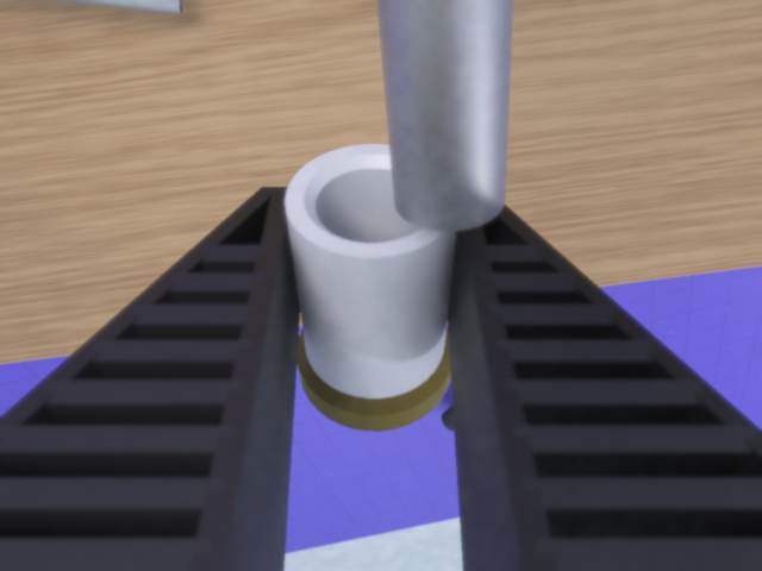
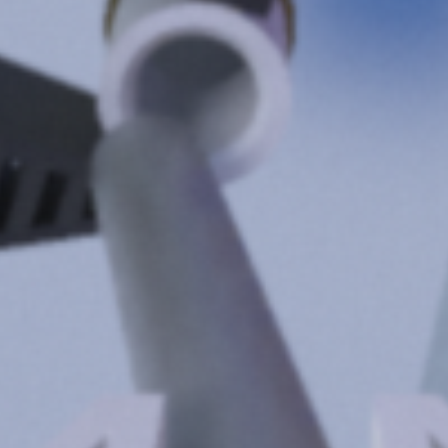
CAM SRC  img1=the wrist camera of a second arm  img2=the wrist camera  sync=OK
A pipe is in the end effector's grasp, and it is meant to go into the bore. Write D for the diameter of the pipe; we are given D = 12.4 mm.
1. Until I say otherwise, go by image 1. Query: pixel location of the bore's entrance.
(372, 195)
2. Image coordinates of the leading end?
(449, 198)
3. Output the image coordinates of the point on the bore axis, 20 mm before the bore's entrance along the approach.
(369, 32)
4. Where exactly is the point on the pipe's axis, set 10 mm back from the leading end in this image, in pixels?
(447, 117)
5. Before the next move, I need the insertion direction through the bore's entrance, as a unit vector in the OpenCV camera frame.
[0.01, 0.69, 0.72]
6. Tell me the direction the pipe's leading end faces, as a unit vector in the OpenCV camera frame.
[0.09, 0.77, 0.63]
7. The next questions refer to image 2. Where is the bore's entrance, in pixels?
(195, 99)
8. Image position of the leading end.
(150, 171)
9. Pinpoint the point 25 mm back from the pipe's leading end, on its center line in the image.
(175, 252)
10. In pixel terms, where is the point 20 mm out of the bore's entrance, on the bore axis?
(190, 162)
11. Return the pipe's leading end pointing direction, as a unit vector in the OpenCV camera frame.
[-0.15, -0.30, 0.94]
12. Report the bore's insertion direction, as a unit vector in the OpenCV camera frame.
[-0.02, -0.34, 0.94]
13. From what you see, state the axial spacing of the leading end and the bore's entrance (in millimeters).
1
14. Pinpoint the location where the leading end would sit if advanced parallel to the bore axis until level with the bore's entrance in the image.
(150, 167)
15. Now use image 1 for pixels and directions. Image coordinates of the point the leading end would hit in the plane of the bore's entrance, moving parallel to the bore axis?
(448, 206)
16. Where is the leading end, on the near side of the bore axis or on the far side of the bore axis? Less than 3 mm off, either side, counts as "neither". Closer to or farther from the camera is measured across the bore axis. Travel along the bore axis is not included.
neither
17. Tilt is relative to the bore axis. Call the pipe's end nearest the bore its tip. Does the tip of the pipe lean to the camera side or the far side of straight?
It leans to the camera side, by 6°.
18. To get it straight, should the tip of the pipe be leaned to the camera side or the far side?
Lean it 6° to the far side.
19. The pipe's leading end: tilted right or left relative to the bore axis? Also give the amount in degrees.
5° right
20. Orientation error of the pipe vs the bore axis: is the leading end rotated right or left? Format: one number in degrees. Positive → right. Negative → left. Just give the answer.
5
